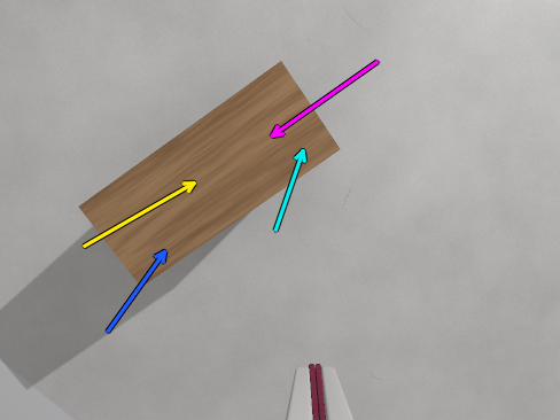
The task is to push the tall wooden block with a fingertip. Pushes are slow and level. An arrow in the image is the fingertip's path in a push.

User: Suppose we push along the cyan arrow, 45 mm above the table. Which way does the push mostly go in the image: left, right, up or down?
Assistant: up

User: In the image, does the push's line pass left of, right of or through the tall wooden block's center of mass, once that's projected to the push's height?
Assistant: Right of it

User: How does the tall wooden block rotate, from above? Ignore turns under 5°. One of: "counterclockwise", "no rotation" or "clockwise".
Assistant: counterclockwise
